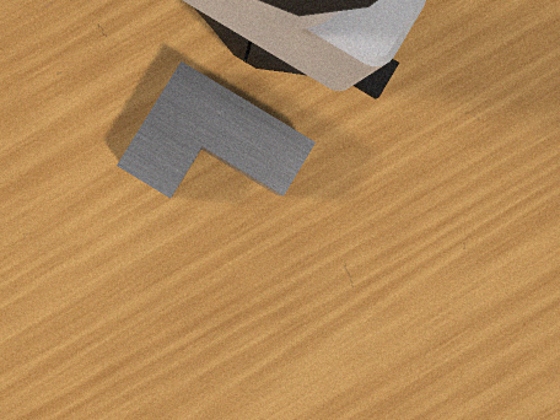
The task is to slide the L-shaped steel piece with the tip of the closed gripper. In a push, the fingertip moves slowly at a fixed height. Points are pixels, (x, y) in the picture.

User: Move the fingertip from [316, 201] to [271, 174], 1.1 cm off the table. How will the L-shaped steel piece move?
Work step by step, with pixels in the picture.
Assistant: In the picture, it goes mostly left.
The center of mass is at [211, 137].
The push's line passes through the center of mass.
Pushing left, through the center of mass, slides it with almost no turn.
Answer: It slides along with almost no turn.
